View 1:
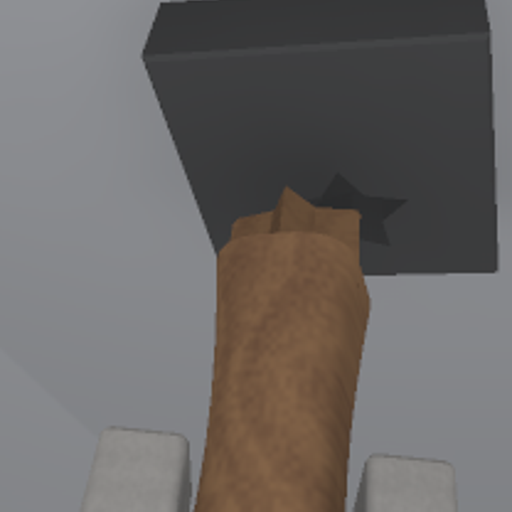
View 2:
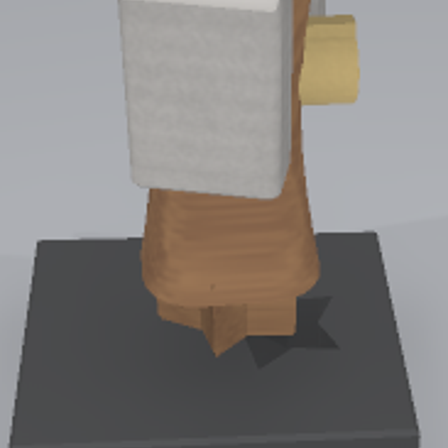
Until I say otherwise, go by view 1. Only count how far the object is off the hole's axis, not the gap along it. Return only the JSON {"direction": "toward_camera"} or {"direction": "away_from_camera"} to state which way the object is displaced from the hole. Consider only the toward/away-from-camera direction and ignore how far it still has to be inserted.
{"direction": "toward_camera"}

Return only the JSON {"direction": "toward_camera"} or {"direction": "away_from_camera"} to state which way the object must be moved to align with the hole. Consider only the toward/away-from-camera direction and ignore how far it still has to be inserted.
{"direction": "away_from_camera"}

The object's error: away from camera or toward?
Toward the camera.

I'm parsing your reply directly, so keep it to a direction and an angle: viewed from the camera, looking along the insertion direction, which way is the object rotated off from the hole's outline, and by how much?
counterclockwise 3°

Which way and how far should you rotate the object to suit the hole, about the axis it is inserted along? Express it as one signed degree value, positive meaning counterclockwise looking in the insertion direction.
-3°

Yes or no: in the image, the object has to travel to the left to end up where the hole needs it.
No

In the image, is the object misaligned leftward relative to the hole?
Yes
